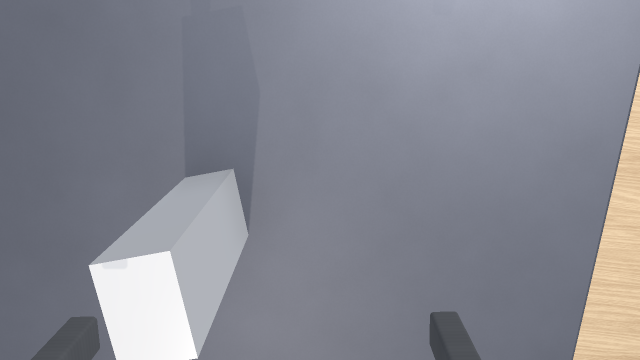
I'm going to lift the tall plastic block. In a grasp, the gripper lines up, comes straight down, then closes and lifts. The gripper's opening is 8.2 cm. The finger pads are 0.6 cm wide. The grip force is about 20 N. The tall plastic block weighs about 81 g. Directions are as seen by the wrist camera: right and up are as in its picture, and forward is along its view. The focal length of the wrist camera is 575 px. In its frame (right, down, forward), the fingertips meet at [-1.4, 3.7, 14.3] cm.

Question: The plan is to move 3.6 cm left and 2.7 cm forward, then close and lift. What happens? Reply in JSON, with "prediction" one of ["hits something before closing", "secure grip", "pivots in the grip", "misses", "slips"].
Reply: {"prediction": "secure grip"}

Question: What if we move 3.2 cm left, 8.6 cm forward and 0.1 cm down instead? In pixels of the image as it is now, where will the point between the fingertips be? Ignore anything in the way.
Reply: [205, 276]

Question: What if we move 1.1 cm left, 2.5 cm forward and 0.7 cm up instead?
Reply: [234, 282]

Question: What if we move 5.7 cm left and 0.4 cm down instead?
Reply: [34, 347]
